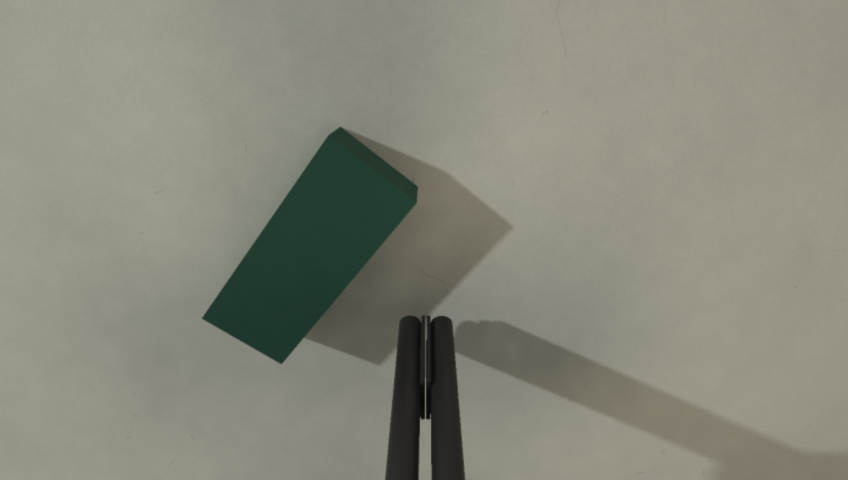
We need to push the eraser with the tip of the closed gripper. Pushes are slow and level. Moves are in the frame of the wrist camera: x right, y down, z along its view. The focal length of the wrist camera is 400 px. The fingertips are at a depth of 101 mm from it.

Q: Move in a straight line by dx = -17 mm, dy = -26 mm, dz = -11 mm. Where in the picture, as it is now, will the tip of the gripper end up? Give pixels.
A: (350, 231)

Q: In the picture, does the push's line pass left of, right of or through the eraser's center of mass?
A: Right of it

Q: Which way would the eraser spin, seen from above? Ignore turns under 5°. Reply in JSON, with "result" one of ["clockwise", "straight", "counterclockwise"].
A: {"result": "counterclockwise"}
